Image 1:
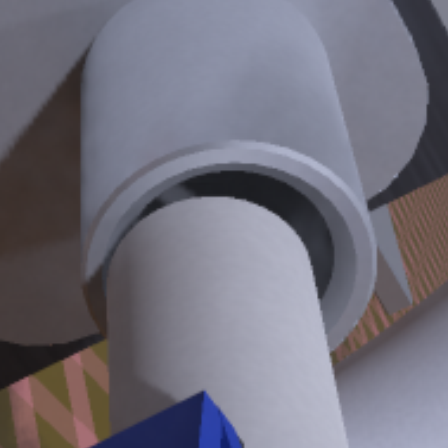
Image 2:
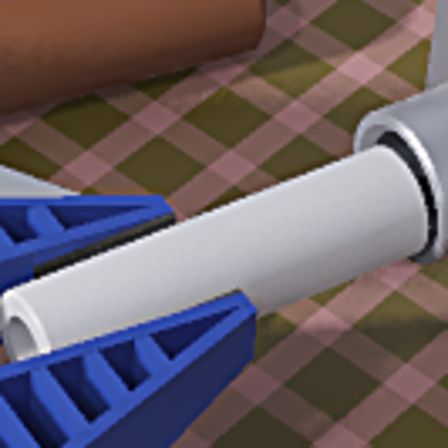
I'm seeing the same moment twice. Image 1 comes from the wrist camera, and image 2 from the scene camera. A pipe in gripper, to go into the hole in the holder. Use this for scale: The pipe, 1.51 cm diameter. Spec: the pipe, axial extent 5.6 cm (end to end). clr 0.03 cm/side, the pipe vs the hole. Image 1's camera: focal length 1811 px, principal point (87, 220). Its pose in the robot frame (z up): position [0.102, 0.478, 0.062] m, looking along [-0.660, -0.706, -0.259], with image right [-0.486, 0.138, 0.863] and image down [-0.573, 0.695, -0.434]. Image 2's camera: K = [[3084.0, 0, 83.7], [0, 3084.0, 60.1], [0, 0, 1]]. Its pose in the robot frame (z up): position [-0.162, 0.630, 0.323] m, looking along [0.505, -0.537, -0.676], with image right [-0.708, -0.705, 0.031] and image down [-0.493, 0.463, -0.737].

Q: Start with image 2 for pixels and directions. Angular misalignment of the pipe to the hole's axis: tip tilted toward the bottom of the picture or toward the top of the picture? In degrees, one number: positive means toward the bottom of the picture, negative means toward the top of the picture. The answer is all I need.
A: 0
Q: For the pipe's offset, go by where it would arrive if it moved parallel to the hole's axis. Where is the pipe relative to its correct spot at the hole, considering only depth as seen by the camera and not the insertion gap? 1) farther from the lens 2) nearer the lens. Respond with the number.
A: 1
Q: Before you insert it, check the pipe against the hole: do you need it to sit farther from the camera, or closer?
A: Closer
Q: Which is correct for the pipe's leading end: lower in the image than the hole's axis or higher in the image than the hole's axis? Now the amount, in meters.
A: lower, 0.0011 m
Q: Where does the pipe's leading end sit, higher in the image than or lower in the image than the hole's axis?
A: lower
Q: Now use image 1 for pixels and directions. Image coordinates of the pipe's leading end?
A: (209, 285)
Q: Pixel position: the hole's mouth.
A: (229, 273)
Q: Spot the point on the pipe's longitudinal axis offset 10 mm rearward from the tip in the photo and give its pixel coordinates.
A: (218, 365)
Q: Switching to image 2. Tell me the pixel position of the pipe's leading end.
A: (396, 199)
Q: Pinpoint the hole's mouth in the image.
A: (397, 190)
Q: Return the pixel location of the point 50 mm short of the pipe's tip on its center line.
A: (69, 331)
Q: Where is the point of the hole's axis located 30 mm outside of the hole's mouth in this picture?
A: (205, 267)
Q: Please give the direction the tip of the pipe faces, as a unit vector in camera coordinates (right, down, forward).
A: [0.87, -0.32, 0.38]
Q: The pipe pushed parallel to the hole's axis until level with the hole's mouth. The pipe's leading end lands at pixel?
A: (397, 199)
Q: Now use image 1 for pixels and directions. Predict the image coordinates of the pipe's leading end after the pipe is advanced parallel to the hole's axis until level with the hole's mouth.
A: (209, 284)
